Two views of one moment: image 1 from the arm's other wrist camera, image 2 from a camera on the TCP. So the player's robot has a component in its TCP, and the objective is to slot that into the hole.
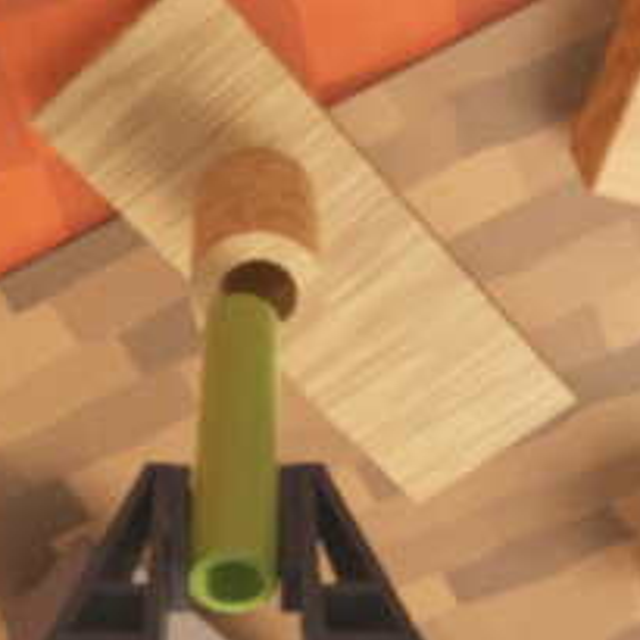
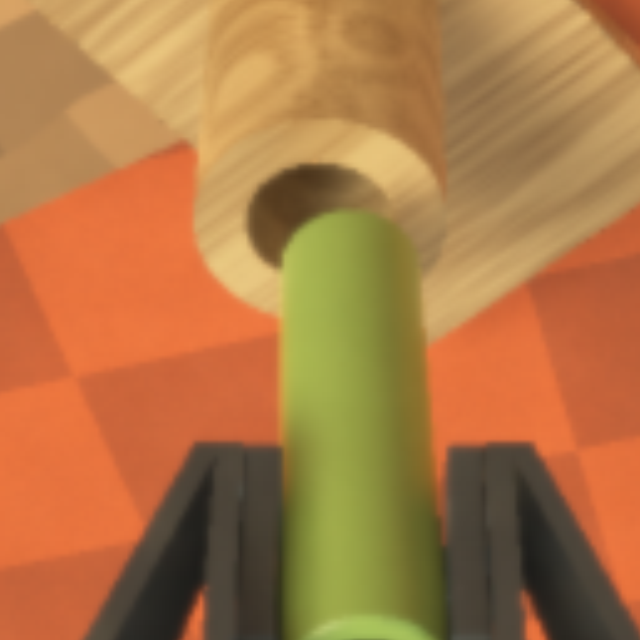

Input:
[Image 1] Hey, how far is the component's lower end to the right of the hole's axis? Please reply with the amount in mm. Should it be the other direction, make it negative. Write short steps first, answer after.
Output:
Tip at (241, 324), hole at (257, 295)
Gap along the axis ≈ 6.9 mm
Pushed straight in, it lands at (241, 300)
Its miss has a component of 16.8 px left
Scale that way ≈ 6.96 px/mm
Offset = 16.8 / 6.96 = 2.4 mm
Answer: -2.4
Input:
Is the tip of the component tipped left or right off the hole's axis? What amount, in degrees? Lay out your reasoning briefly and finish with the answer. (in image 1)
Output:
Tip at (241, 324)
30 mm back along its center line: (236, 472)
If it were straight, that would be at (242, 450)
The difference has a component of 6.6 px left
At about 8.05 px/mm, that's 6.6 / 8.05 = 0.8 mm
Its rear end leans asin(0.8 / 30) = 2° that way, so its tip points right
Answer: 2 degrees right
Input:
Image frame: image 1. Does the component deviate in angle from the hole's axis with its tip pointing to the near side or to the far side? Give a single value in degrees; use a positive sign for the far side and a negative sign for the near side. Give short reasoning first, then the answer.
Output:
Tip at (241, 324)
30 mm back along its center line: (236, 472)
If it were straight, that would be at (242, 450)
The difference has a component of 22.9 px to the far side
At about 6.5 px/mm, that's 22.9 / 6.5 = 3.5 mm
Its rear end leans asin(3.5 / 30) = 7° that way, so its tip points to the near side
Answer: -7
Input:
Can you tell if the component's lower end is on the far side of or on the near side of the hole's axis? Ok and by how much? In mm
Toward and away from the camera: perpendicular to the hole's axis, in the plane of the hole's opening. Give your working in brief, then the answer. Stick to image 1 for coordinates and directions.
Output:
Image 1: tip at (241, 324), hole at (257, 295)
Image 2: tip at (350, 270), hole at (320, 223)
Let g be the gap along the axis, d the offset away from image 1's camera, and s the offset to the right in image 1
s ≈ -2.4 mm
In image 1 it looks 4.0 mm out along the axis: 0.49 g + 0.87 d + 0.01 s = 4.0
In image 2 it looks 3.5 mm out along the axis: 0.6 g - 0.8 d + 0.04 s = 3.5
Solving: g = 6.9 mm, d = 0.7 mm
Answer: 0.7 mm to the far side
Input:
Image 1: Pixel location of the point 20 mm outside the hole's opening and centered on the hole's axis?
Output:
(259, 370)
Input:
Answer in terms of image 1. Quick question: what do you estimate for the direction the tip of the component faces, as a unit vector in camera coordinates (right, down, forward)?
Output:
[0.02, -0.71, 0.71]
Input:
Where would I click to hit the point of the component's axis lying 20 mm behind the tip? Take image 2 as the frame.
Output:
(356, 420)
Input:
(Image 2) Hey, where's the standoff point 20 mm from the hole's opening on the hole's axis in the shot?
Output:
(317, 391)
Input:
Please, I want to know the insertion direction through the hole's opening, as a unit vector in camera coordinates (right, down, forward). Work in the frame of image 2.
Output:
[0.00, -0.69, 0.72]
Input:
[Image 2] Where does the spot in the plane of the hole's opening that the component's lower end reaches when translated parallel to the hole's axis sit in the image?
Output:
(351, 215)
